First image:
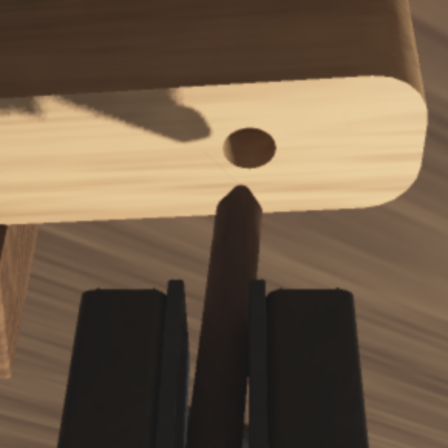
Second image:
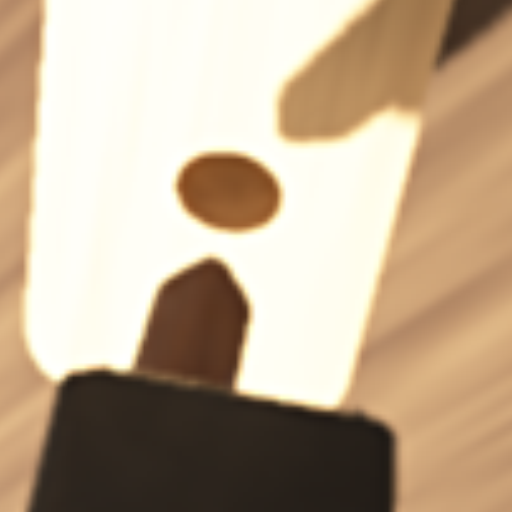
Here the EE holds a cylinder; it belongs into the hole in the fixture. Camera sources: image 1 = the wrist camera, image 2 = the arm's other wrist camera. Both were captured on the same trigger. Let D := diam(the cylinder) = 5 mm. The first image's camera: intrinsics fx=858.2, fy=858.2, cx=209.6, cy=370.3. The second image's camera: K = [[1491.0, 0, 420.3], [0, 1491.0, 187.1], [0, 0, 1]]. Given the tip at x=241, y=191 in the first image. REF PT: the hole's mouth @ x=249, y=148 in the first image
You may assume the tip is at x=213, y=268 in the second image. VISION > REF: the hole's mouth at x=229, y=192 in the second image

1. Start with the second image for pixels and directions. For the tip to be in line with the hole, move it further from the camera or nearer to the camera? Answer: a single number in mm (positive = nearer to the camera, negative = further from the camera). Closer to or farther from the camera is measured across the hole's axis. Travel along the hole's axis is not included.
-0.9
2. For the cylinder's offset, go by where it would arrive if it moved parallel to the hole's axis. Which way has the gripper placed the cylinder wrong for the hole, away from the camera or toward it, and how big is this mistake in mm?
Toward the camera, 0.9 mm.
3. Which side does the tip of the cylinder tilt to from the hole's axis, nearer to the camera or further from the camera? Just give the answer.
Further
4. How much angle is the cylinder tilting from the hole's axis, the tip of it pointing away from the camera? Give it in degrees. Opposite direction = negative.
4
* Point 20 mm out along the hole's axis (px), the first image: x=249, y=285
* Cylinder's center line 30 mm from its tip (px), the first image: x=215, y=431
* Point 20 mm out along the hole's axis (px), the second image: x=155, y=486
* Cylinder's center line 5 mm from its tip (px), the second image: x=195, y=334
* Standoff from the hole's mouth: 6.9 mm
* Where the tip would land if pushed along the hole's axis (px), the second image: x=234, y=181
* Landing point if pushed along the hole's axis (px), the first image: x=241, y=147
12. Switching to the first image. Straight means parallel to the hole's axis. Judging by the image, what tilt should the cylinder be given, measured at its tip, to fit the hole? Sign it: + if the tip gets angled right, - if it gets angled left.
-4°
